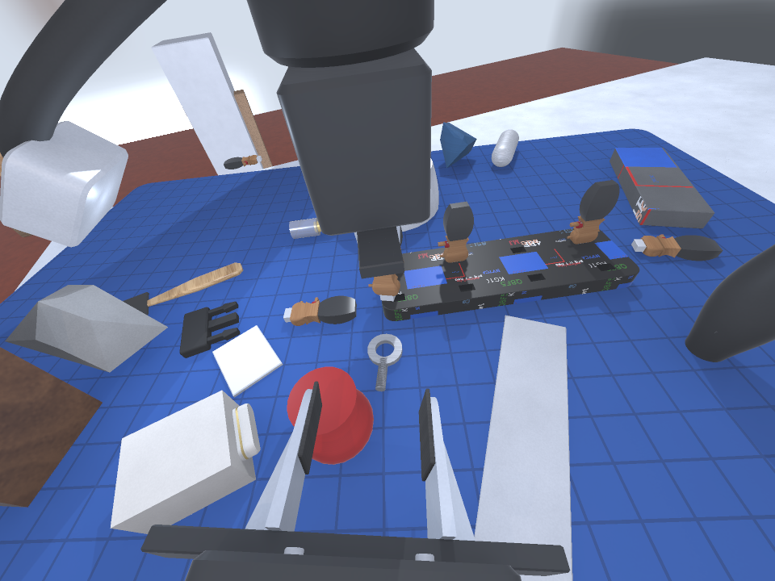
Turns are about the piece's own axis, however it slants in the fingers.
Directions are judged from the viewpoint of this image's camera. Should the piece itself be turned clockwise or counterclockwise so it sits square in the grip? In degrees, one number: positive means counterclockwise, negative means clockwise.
+20
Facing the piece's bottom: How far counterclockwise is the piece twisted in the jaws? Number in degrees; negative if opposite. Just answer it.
+20
